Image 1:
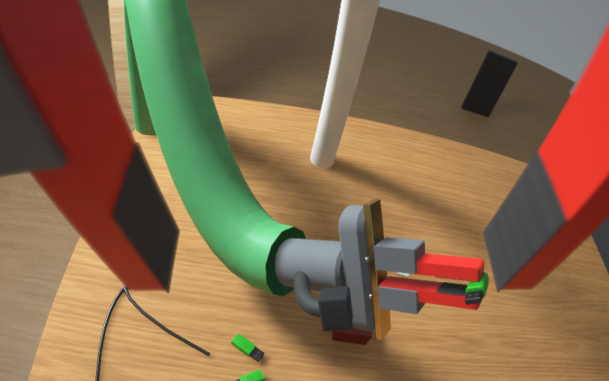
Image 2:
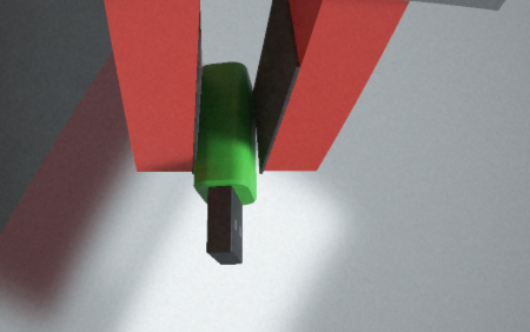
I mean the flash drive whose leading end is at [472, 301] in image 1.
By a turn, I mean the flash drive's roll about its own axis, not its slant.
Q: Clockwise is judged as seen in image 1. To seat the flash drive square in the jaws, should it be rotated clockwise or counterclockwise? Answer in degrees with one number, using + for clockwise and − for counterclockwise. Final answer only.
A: 16

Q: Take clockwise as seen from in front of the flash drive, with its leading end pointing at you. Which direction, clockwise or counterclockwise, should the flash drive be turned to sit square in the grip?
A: Clockwise
